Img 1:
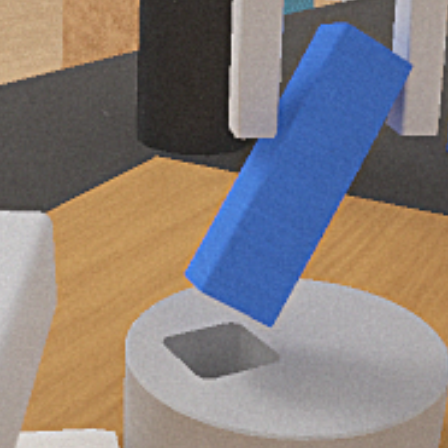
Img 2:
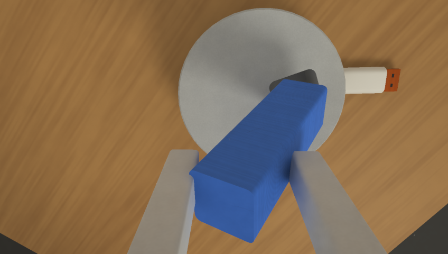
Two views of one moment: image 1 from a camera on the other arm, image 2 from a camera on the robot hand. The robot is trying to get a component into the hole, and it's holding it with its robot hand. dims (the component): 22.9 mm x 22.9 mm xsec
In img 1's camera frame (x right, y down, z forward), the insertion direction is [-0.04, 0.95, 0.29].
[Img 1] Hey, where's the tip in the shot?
[226, 300]
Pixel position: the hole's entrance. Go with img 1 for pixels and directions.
[220, 349]
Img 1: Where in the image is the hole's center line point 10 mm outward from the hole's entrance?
[222, 317]
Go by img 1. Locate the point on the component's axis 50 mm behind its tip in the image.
[315, 138]
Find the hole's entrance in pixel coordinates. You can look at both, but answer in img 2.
[297, 97]
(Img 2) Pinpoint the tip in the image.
[302, 103]
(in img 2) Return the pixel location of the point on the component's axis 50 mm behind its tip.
[260, 157]
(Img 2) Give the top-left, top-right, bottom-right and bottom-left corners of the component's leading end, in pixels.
[281, 78], [328, 86], [322, 127], [279, 118]
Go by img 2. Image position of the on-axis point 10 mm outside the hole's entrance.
[301, 102]
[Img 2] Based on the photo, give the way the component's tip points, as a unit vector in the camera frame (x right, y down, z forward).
[0.51, -0.47, 0.72]
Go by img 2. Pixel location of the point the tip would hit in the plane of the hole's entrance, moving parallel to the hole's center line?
[295, 96]
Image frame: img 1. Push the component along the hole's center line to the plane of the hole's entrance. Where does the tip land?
[224, 350]
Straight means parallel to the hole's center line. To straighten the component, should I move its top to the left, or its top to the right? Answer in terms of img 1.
Top to the left
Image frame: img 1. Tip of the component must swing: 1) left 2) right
2
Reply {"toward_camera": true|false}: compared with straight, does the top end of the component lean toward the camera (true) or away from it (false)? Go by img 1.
{"toward_camera": false}
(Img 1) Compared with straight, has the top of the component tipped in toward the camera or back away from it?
It has tipped 20 degrees back away from the camera.
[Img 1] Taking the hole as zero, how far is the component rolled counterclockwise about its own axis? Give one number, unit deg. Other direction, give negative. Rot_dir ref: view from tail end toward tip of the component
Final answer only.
-20
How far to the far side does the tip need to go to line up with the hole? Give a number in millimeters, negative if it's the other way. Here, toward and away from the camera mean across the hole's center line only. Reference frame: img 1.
0.7
